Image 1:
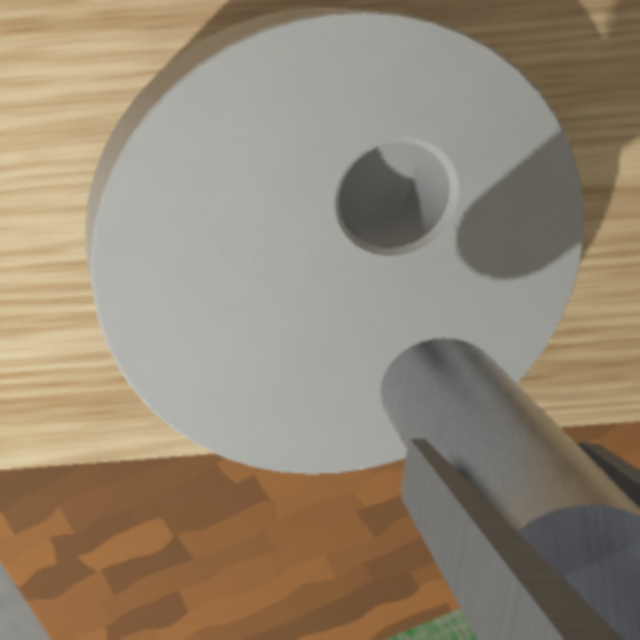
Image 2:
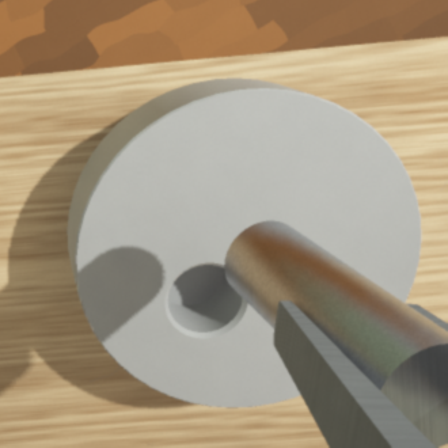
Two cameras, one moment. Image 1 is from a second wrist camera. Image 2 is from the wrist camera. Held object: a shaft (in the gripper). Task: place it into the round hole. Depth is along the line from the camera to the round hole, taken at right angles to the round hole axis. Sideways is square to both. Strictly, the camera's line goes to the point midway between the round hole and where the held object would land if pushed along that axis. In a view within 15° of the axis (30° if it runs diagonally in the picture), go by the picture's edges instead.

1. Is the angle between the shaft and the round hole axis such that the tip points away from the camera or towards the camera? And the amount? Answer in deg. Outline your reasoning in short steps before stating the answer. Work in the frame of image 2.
Tip at (264, 259)
50 mm back along its center line: (392, 365)
If it were straight, that would be at (363, 361)
The difference has a component of 21.4 px away from the camera
At about 3.97 px/mm, that's 21.4 / 3.97 = 5.4 mm
Its rear end leans asin(5.4 / 50) = 6° that way, so its tip points towards the camera
Answer: towards, 6 degrees
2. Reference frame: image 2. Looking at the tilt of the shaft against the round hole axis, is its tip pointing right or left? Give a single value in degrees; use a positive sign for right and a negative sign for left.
-5
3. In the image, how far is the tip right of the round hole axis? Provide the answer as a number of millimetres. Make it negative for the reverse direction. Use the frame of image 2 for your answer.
23.5
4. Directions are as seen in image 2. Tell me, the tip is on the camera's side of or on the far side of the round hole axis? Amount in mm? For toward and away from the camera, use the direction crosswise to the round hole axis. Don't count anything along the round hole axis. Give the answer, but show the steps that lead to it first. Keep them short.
Image 2: tip at (264, 259), round hole at (206, 301)
Image 1: tip at (441, 391), round hole at (396, 197)
Let g be the gap along the axis, d the offset away from image 2's camera, and s the offset to the right in image 2
s ≈ 23.5 mm
In image 2 it looks -1.8 mm out along the axis: 0.56 g + 0.83 d - 0.07 s = -1.8
In image 1 it looks 31.0 mm out along the axis: 0.48 g - 0.82 d - 0.32 s = 31.0
Solving: g = 37.1 mm, d = -25.2 mm
Answer: camera's side, 25.2 mm
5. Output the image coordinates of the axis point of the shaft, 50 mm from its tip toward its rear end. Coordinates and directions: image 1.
(551, 535)
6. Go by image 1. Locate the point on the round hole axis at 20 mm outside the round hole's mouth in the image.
(434, 220)
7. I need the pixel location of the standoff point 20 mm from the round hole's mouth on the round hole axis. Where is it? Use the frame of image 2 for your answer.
(226, 330)
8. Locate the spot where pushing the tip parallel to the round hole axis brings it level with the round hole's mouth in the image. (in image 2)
(219, 214)
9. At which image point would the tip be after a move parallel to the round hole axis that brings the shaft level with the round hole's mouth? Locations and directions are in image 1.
(372, 322)
